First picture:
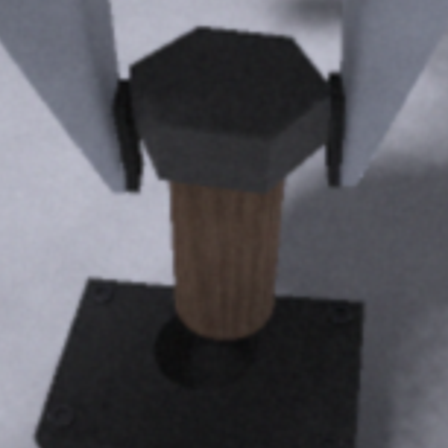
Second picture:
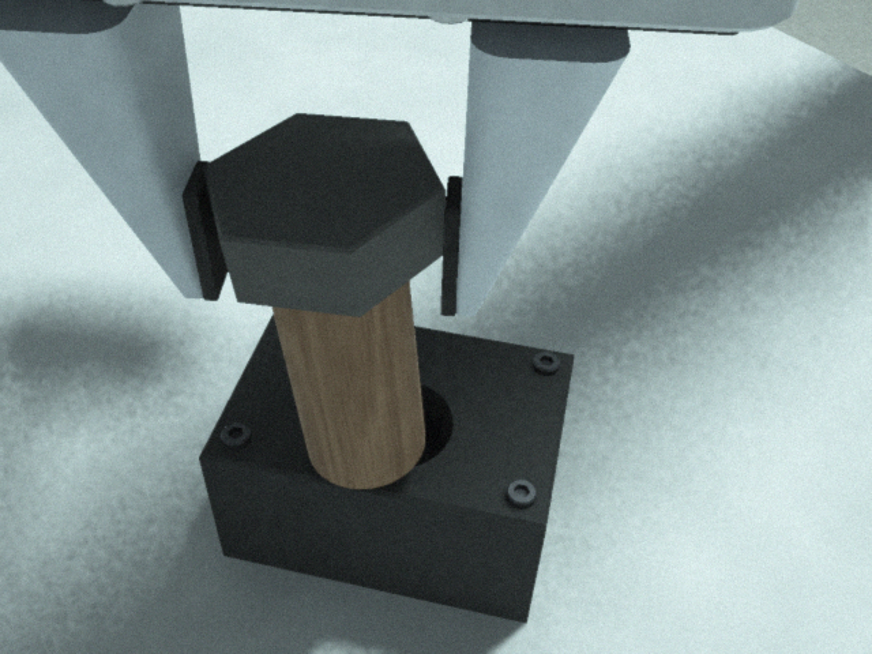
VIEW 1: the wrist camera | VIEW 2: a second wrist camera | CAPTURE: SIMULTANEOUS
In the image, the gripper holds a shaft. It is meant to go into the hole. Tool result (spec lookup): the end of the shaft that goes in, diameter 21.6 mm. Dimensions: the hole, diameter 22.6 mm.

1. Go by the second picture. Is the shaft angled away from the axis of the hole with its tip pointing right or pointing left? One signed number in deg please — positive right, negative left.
5
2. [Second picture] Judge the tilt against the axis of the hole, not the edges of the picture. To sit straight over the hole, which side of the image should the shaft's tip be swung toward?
Left
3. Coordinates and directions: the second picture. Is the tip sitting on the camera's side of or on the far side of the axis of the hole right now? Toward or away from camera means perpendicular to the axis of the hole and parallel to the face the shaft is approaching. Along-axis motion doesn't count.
Camera's side
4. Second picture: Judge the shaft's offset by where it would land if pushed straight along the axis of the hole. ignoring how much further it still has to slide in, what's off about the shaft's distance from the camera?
it's too close
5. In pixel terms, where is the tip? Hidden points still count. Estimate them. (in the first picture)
(224, 303)
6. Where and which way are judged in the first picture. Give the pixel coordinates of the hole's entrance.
(205, 346)
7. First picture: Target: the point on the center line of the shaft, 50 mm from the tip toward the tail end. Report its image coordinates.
(228, 124)
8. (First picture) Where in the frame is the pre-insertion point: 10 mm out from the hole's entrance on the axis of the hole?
(200, 319)
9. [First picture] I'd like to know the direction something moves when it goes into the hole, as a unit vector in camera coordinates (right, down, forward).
[-0.02, 0.71, 0.70]
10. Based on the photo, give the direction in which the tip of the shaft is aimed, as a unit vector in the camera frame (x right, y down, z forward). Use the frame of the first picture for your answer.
[-0.10, 0.72, 0.69]
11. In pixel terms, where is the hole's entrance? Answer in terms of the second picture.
(395, 422)
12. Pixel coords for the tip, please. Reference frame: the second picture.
(367, 444)
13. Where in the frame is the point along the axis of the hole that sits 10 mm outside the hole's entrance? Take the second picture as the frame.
(395, 388)
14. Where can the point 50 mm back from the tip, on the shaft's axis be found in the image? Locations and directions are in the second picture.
(330, 232)
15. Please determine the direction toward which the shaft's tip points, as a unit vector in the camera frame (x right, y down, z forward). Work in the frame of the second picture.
[0.05, 0.71, 0.70]
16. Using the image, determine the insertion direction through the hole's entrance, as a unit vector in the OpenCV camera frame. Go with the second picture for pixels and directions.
[-0.03, 0.71, 0.70]
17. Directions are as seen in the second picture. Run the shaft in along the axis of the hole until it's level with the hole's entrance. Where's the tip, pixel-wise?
(367, 457)
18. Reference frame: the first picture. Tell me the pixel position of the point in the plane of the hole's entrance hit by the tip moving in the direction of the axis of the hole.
(225, 313)
